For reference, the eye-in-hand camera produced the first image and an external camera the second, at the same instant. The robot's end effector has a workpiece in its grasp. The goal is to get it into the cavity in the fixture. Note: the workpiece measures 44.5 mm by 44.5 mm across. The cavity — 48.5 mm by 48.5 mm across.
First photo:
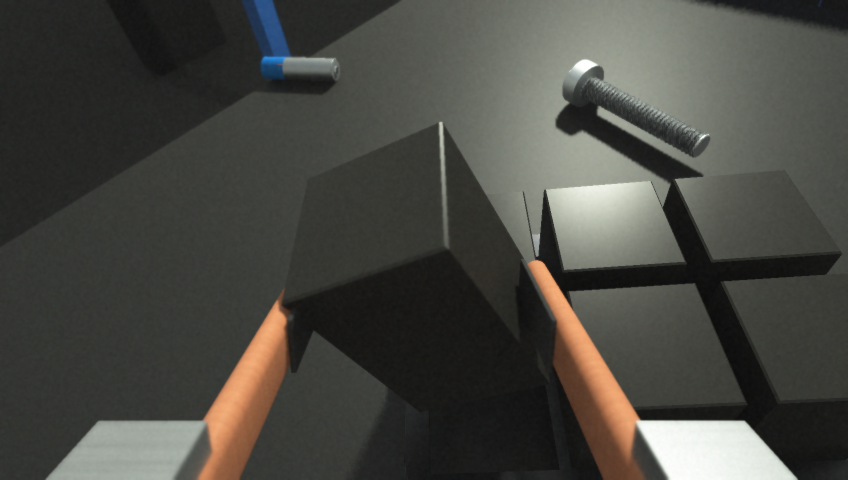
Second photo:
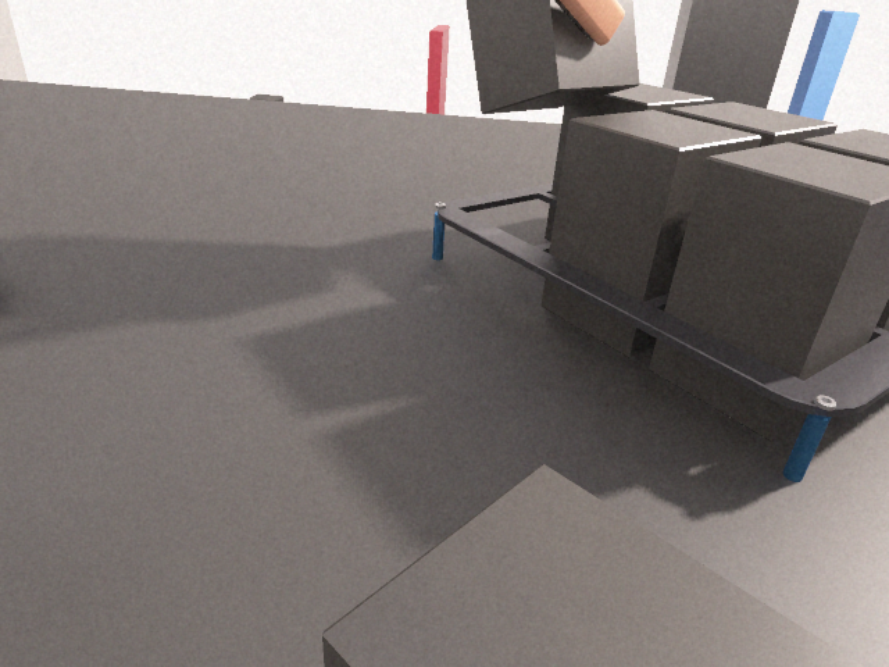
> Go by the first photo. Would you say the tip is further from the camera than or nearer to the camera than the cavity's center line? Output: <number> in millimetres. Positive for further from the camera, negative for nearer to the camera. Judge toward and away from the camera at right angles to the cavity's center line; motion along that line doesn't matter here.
5.9
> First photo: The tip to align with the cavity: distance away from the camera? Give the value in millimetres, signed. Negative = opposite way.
-5.9
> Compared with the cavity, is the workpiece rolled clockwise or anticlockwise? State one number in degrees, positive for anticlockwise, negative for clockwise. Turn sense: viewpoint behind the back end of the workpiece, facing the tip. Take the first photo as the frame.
0
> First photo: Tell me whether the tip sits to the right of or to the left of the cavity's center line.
left
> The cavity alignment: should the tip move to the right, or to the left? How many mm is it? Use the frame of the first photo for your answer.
2.5 mm right
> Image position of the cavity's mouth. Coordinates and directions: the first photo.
[488, 409]
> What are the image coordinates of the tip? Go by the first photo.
[477, 338]
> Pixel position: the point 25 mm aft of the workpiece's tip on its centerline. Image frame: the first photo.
[446, 301]
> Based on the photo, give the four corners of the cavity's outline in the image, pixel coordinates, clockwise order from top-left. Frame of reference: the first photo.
[428, 358], [540, 352], [559, 469], [429, 474]
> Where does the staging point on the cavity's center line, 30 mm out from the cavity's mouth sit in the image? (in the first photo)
[486, 375]
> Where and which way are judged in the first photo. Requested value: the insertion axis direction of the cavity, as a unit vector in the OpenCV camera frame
[0.12, 0.65, 0.75]
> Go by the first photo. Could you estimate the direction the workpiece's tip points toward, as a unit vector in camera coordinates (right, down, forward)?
[0.46, 0.58, 0.67]
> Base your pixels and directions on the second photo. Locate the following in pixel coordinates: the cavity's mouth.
[536, 216]
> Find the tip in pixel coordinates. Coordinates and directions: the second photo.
[558, 100]
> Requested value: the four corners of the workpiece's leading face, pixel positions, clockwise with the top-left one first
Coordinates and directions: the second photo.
[483, 114], [559, 91], [637, 86], [557, 108]
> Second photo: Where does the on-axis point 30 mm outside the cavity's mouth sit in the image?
[546, 146]
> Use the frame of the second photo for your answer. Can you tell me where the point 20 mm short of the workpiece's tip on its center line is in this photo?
[552, 47]
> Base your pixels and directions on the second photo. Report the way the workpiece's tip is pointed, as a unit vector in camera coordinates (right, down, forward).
[0.16, 0.96, 0.22]
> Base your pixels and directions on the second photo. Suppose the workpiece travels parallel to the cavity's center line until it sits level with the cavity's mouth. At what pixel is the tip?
[542, 213]
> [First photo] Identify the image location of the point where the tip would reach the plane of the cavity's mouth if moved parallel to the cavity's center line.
[481, 395]
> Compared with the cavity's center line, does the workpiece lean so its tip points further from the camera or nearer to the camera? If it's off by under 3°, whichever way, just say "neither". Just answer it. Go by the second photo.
nearer
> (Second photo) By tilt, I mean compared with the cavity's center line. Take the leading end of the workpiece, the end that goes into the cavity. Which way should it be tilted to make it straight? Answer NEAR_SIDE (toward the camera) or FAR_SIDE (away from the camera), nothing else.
FAR_SIDE
